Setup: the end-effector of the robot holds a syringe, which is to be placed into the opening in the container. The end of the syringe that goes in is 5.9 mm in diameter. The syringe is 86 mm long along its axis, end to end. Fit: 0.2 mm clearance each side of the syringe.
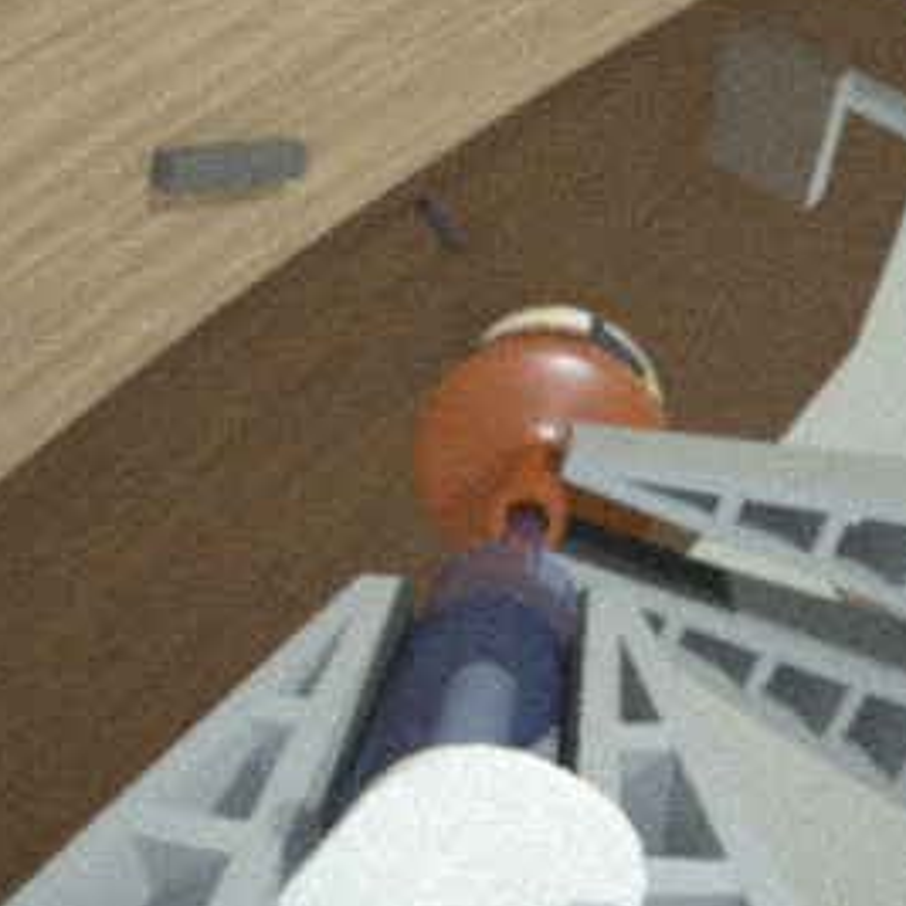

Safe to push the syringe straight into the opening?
Yes. It's lined up and straight, so push it straight in.
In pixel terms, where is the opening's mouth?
(526, 520)
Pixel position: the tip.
(523, 532)
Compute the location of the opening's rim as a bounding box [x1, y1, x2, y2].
[503, 498, 550, 542]
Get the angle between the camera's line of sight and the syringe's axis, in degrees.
22°
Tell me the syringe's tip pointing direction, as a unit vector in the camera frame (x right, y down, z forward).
[-0.01, -0.22, 0.98]
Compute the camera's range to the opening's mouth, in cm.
12.5 cm
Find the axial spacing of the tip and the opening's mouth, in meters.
0.004 m
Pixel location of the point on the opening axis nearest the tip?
(523, 532)
